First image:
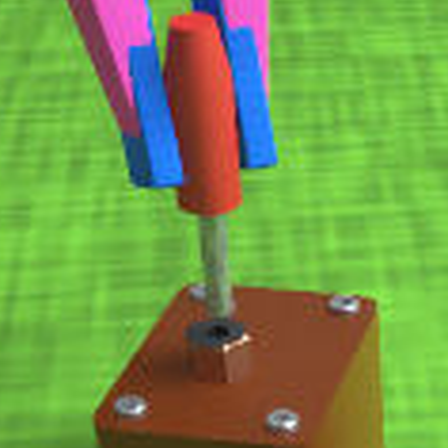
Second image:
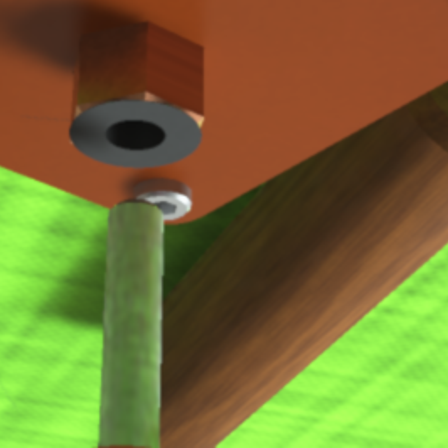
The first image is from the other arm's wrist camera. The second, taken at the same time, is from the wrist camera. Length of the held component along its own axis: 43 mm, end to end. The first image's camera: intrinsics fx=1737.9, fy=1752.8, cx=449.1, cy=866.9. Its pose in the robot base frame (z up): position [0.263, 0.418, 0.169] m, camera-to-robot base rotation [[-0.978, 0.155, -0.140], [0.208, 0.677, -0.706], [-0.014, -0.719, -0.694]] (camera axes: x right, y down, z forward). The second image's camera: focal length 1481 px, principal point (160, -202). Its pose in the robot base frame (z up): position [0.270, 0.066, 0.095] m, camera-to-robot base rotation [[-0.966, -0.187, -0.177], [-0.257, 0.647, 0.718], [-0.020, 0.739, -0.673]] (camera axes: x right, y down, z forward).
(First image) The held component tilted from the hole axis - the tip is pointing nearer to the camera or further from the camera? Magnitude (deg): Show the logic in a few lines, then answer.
If it were straight, the held component would be seen about 64° from end-on
It's seen about 62° from end-on
Its tail end leans 64 - 62 = 2° nearer to the camera, so its tip points further from the camera
Final answer: 2° further
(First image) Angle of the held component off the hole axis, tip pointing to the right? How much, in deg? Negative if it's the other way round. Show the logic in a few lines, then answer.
Tip at (220, 314)
30 mm back along its center line: (201, 118)
If it were straight, that would be at (198, 115)
The difference has a component of 2.7 px to the right
At about 7.05 px/mm, that's 2.7 / 7.05 = 0.4 mm
Its tail end leans asin(0.4 / 30) = 1° that way, so its tip points to the left
Final answer: -1
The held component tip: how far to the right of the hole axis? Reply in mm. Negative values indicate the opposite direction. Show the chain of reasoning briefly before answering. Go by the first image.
Tip at (220, 314), hole at (216, 332)
Gap along the axis ≈ 4.3 mm
Pushed straight in, it lands at (223, 340)
Its miss has a component of 6.6 px to the right
Scale that way ≈ 6.4 px/mm
Offset = 6.6 / 6.4 = 1.0 mm
Final answer: 1.0
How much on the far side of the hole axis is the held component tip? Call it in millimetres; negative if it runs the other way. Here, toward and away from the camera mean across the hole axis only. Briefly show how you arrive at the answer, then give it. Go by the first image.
The first image: tip at (220, 314), hole at (216, 332)
The second image: tip at (136, 206), hole at (135, 134)
Let g be the gap along the axis, d the offset away from the first image's camera, and s the offset to the right in the first image
s ≈ 1.0 mm
In the first image it looks 2.6 mm out along the axis: 0.89 g + 0.45 d = 2.6
In the second image it looks 5.1 mm out along the axis: 0.87 g - 0.47 d + 0.14 s = 5.1
Solving: g = 4.3 mm, d = -2.7 mm
Final answer: -2.7
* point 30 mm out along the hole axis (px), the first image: (193, 139)
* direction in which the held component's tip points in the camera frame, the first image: [0.00, 0.69, 0.72]
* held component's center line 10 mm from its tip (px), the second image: (131, 344)
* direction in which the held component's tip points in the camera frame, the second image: [0.02, -0.77, 0.64]
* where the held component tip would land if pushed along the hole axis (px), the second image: (137, 154)
